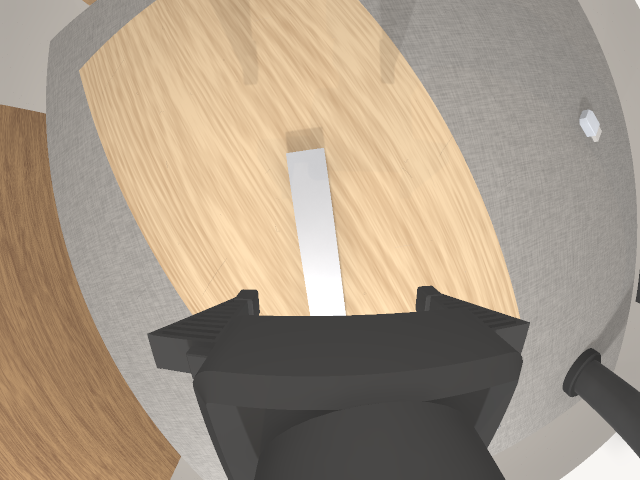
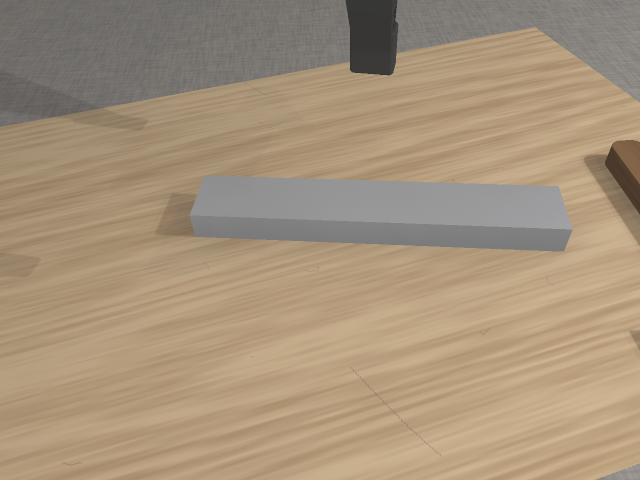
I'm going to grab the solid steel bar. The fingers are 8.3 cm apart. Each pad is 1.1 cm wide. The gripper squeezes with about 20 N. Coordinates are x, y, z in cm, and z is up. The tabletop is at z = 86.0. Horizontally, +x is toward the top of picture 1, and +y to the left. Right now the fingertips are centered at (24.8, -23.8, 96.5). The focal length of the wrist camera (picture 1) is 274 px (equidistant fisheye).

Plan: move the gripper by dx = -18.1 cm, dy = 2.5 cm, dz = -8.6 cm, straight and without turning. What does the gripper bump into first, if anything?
Nothing
